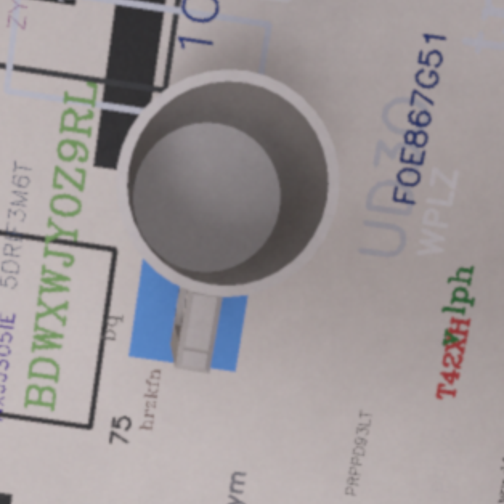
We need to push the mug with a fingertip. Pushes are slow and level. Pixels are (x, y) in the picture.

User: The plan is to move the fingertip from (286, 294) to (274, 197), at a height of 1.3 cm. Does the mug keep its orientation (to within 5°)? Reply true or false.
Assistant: false
